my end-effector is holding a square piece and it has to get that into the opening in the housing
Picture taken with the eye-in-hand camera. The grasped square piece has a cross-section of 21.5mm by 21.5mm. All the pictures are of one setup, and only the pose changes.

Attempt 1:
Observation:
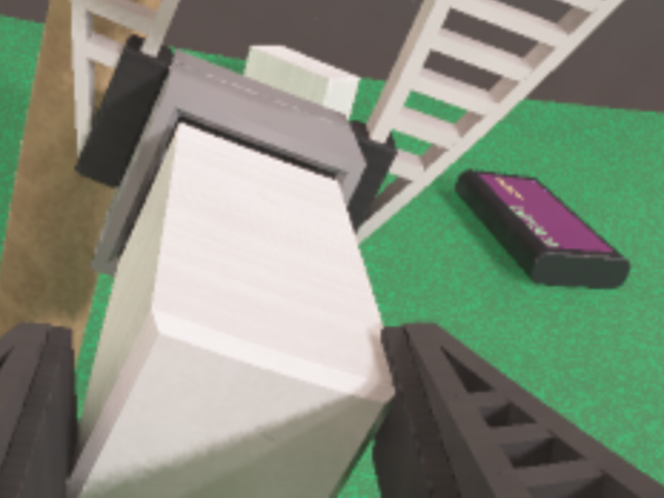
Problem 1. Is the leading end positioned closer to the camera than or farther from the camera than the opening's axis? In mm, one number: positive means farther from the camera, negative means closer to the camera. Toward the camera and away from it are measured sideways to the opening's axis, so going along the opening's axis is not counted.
0.1
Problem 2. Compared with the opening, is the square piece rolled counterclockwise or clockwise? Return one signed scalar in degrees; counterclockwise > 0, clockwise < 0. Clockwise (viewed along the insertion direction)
0.0
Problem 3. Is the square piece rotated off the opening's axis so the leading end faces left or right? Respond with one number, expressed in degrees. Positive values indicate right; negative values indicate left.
-0.1
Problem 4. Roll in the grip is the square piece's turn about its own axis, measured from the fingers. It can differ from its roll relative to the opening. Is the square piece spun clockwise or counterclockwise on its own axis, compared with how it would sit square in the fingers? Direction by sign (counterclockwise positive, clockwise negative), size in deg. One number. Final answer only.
-22.4
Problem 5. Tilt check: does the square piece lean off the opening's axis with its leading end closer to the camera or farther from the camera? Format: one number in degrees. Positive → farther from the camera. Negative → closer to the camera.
0.0

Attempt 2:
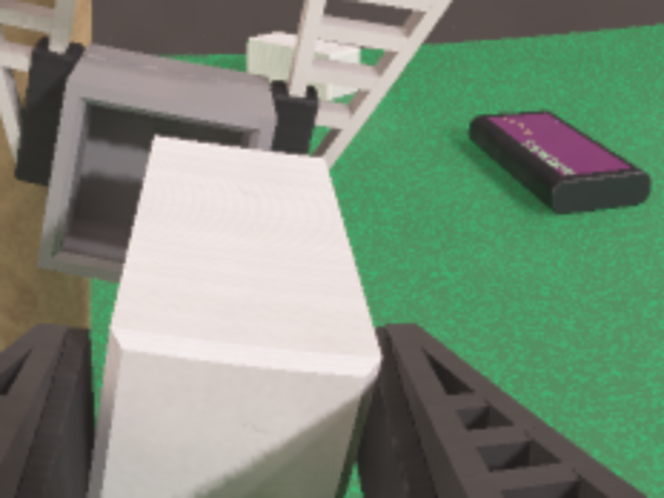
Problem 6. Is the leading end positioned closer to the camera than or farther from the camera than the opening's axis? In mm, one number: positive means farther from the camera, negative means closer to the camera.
1.5
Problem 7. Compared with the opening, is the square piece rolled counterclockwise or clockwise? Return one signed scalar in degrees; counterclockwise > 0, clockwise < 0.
2.3
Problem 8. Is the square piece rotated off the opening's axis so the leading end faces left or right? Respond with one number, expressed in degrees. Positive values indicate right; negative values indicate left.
0.4
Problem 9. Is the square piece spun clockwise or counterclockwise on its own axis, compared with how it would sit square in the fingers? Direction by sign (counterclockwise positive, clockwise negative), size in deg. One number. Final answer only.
-8.5
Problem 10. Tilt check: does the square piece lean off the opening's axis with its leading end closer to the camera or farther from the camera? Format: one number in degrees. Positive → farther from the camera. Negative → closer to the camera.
-0.5

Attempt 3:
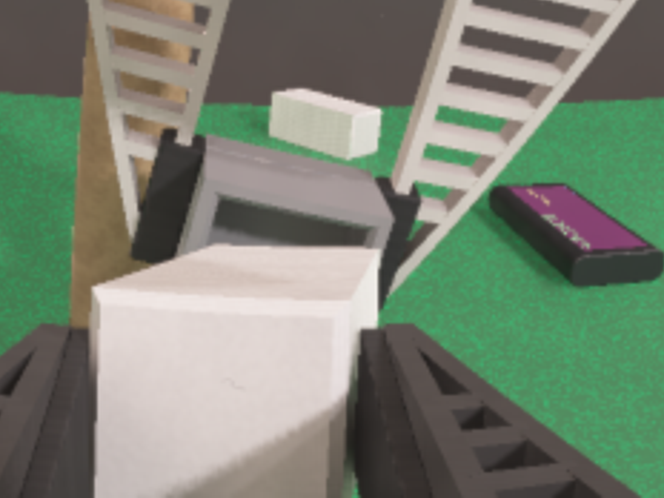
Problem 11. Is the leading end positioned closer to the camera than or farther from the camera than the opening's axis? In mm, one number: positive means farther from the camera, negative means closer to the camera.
0.6
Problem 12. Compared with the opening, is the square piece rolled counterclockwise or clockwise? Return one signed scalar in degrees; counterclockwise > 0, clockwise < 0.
14.7
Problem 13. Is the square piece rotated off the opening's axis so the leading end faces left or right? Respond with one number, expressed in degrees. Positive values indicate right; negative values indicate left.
9.1
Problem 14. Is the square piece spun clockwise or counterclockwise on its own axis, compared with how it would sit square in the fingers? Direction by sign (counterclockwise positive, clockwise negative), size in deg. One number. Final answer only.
-1.7
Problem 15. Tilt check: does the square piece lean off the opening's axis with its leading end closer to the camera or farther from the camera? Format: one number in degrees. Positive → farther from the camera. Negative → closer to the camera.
19.2

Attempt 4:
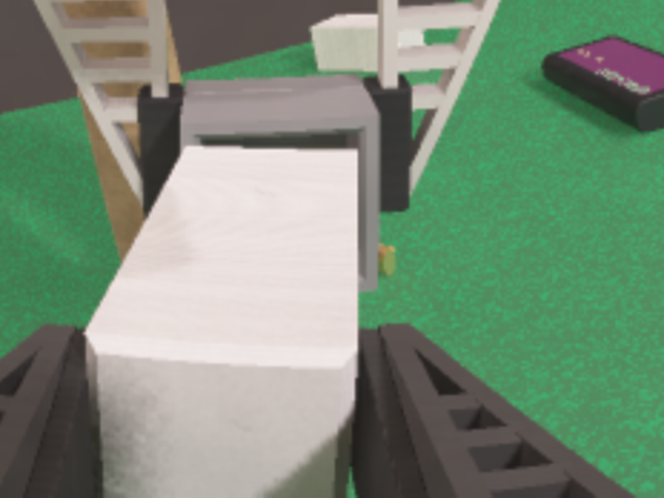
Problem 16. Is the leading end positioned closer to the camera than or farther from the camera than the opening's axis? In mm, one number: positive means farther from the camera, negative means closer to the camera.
-3.1
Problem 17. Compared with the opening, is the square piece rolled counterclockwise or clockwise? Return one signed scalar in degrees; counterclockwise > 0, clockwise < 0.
-1.7
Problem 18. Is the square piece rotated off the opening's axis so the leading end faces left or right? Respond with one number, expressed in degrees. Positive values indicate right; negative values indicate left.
7.0
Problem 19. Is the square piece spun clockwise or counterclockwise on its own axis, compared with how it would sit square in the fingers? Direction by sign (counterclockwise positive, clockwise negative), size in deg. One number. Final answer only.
0.0
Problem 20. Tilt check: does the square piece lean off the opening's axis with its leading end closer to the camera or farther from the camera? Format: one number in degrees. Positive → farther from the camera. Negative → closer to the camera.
1.1

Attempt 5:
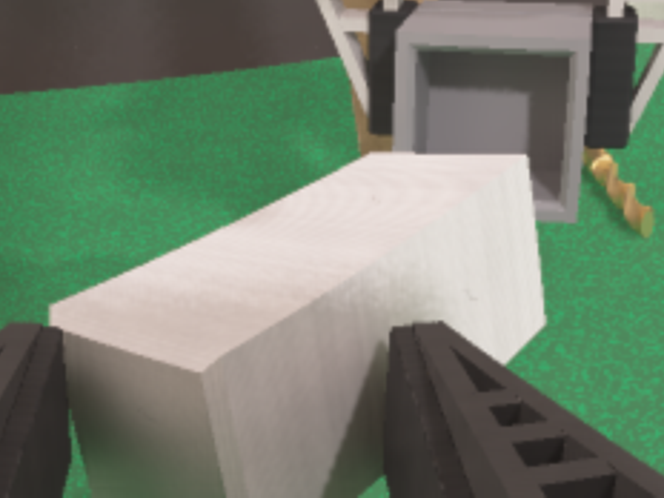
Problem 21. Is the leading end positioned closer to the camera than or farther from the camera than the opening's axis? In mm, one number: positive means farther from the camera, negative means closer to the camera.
5.2
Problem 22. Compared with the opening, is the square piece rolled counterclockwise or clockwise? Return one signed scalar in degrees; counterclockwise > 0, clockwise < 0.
11.4
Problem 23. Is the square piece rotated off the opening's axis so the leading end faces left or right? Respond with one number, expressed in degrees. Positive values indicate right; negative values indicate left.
20.3
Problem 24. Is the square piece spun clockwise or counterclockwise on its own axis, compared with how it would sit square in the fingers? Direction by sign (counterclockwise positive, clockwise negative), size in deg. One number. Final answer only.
12.9
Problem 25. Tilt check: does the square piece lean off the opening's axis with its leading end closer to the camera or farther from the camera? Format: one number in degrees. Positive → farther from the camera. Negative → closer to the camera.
-7.3

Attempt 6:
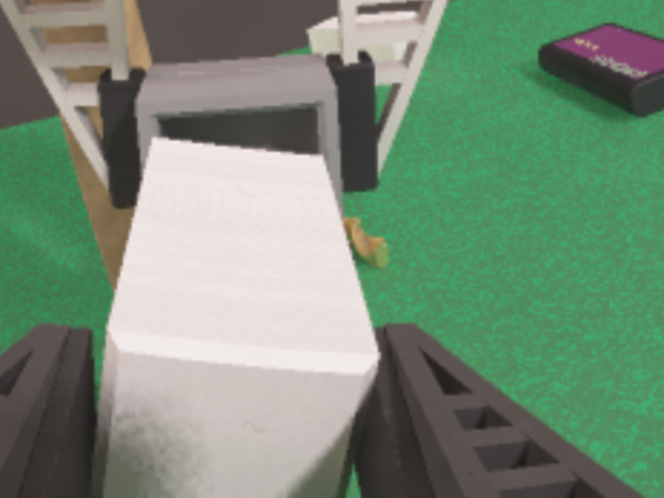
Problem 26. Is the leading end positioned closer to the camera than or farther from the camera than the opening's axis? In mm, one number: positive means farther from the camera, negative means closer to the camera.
0.7
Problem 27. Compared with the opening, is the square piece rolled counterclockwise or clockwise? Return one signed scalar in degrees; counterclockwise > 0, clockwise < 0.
-11.4
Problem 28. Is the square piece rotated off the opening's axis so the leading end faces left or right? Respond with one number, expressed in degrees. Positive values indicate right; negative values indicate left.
-0.3
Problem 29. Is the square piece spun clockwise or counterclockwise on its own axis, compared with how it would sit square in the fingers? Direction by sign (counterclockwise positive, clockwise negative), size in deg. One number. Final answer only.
-7.3
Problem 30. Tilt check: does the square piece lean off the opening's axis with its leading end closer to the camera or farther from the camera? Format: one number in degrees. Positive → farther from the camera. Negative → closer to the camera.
-1.0

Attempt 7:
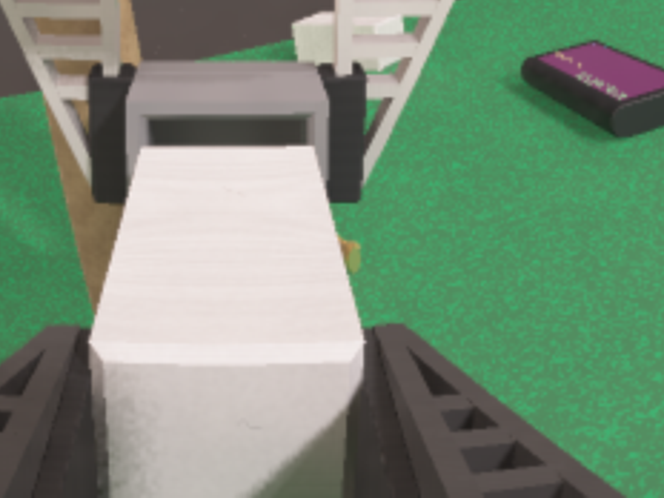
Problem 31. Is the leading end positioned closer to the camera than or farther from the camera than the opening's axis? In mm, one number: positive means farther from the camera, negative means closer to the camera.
0.0
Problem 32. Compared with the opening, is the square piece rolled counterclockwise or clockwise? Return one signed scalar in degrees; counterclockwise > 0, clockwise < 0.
0.0
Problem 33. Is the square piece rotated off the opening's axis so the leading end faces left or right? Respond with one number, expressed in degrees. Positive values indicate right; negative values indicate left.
0.0
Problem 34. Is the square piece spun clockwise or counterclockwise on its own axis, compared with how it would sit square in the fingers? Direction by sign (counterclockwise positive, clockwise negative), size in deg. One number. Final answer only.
0.0
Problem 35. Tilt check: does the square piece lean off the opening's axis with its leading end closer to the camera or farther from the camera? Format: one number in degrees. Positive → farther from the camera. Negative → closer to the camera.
0.0

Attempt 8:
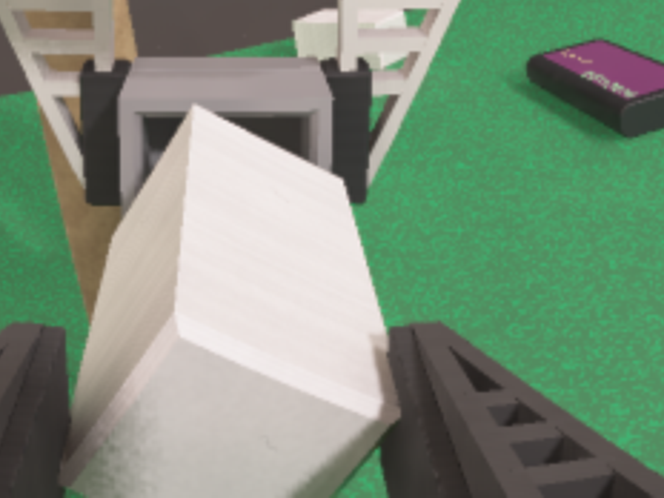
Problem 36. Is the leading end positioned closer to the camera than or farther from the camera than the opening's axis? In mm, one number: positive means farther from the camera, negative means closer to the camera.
0.2
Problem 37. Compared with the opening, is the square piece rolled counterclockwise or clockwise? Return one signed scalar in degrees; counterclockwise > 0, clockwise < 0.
-29.7
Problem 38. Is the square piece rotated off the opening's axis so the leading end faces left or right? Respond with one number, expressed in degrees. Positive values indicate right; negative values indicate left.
-0.1
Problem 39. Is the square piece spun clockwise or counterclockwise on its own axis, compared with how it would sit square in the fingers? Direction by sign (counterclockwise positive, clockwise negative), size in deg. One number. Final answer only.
-29.7
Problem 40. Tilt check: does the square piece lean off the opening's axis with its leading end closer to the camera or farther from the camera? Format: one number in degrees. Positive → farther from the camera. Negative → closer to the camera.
-2.9
